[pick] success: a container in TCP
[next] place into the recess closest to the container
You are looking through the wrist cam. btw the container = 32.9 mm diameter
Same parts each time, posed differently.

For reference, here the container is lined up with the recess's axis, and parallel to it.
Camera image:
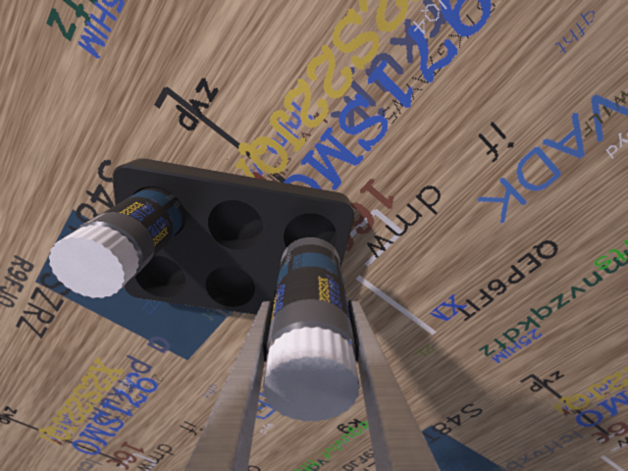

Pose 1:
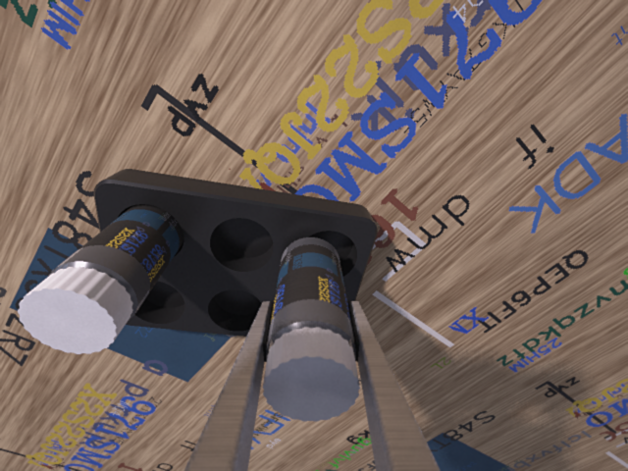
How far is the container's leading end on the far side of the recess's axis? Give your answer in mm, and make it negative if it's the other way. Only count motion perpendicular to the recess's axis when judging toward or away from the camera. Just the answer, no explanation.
-2
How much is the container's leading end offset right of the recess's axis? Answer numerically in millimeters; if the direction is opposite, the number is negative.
-10
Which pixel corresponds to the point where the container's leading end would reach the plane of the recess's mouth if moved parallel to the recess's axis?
(310, 257)

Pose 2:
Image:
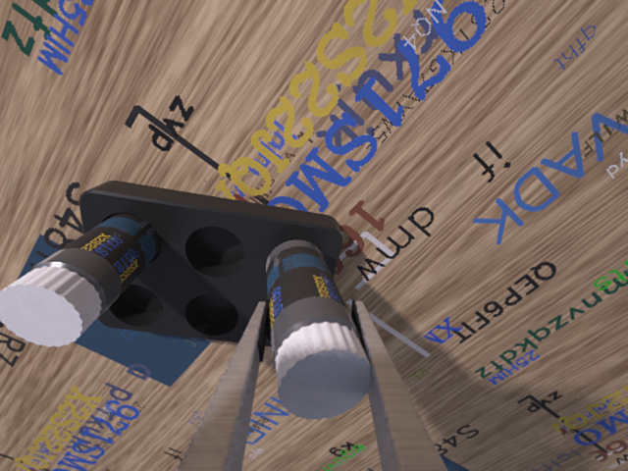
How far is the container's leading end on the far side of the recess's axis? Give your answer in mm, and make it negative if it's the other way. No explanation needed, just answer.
-8
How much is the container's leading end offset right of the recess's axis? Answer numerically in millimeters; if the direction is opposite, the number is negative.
-1
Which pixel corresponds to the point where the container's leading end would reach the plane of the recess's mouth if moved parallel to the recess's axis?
(295, 253)

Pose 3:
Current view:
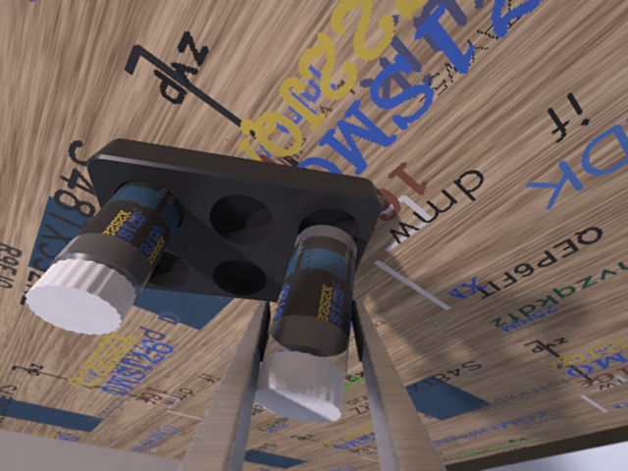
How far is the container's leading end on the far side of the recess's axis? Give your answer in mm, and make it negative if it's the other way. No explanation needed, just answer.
-1
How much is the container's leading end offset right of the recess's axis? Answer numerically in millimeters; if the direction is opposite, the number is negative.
-2
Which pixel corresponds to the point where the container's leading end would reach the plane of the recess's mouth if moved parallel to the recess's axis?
(325, 232)

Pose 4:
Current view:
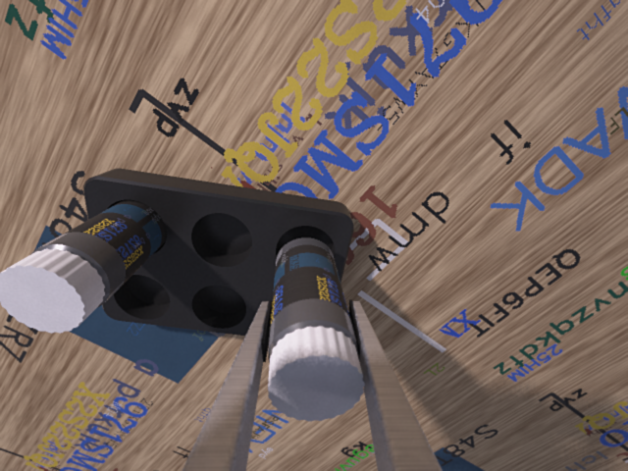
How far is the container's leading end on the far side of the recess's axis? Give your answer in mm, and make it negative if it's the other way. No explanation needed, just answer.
+1
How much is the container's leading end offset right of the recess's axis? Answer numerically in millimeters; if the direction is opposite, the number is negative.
0
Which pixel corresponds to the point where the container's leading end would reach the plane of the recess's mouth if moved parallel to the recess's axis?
(305, 254)

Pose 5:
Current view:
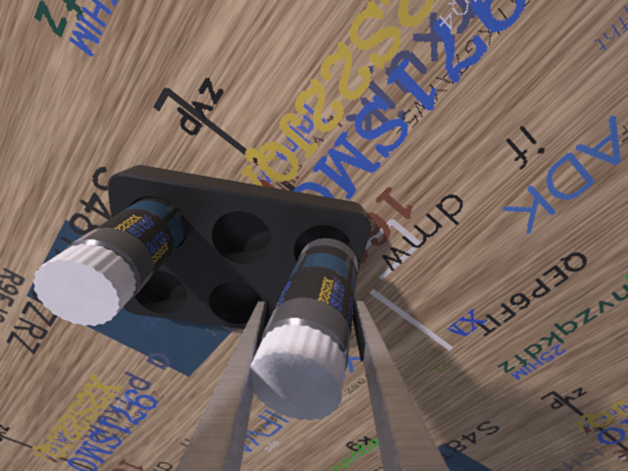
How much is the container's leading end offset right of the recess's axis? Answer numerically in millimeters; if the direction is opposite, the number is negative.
+3
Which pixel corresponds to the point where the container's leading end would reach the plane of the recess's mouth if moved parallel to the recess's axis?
(327, 251)

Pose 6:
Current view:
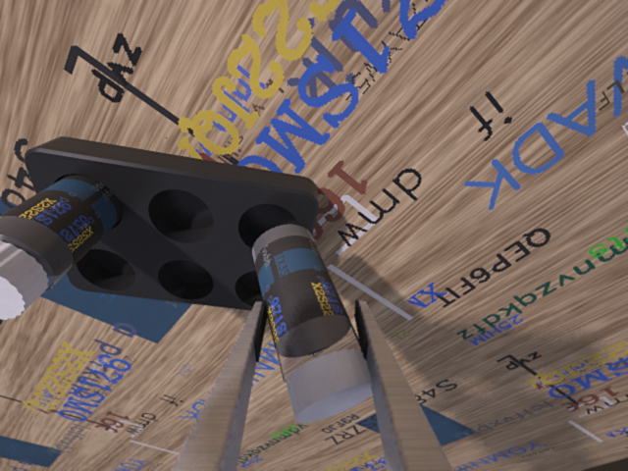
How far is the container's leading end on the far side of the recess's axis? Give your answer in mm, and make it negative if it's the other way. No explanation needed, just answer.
-2
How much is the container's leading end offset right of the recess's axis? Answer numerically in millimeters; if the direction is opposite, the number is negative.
+8
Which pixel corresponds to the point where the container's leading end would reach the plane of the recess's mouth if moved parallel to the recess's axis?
(284, 229)

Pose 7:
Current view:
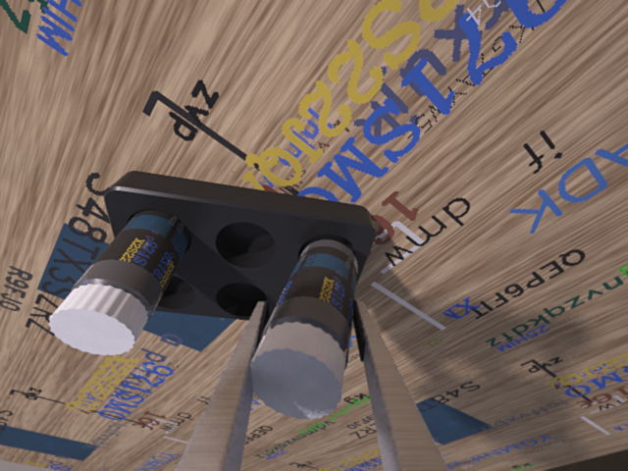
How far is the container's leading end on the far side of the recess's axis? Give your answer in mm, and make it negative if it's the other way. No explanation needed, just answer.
-6
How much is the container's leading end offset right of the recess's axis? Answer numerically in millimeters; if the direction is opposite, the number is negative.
+1
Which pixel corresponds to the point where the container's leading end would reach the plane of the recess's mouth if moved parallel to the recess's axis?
(327, 250)
